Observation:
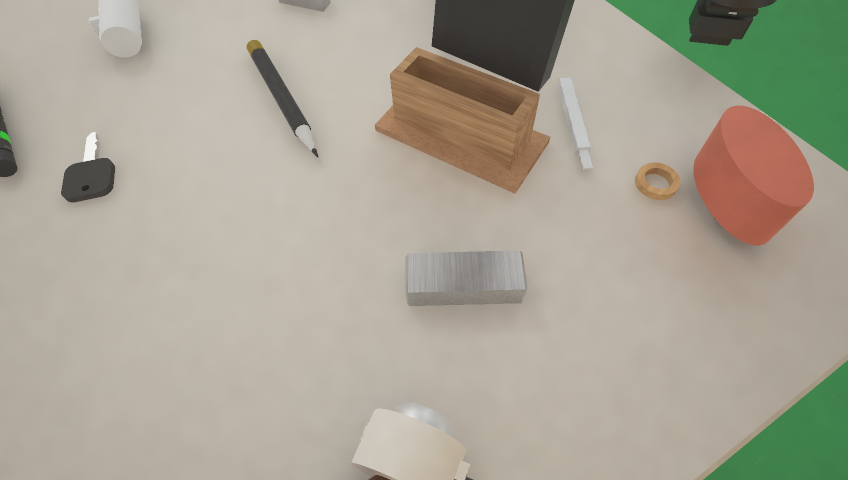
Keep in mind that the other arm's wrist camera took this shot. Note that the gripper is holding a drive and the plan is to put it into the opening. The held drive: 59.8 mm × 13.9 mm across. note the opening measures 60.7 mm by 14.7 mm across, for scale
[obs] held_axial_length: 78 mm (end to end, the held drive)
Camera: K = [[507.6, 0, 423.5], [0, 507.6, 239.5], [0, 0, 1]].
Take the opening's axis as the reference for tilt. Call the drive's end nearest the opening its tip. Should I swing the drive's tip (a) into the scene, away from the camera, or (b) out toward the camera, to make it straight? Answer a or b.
a
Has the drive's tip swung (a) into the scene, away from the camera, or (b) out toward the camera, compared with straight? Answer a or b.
b
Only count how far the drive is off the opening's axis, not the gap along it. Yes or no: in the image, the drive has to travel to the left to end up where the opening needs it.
Yes
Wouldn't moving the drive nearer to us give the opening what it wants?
Yes
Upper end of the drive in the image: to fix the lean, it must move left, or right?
left
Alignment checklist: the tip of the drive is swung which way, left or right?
left
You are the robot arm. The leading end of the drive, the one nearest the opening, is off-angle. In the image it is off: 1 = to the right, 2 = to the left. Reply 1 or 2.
2
